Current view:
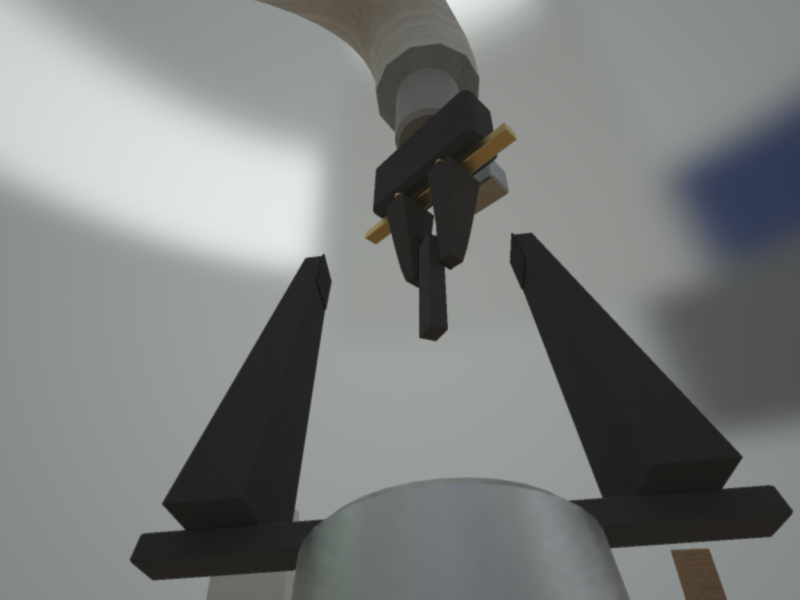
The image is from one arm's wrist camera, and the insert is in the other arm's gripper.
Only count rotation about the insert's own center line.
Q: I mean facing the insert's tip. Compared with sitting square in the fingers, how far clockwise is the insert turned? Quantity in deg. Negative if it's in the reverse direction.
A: -22

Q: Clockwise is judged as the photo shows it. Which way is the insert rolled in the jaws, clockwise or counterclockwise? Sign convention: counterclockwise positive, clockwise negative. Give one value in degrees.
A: 22

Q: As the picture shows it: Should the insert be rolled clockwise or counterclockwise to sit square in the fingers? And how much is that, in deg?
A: 22 degrees clockwise
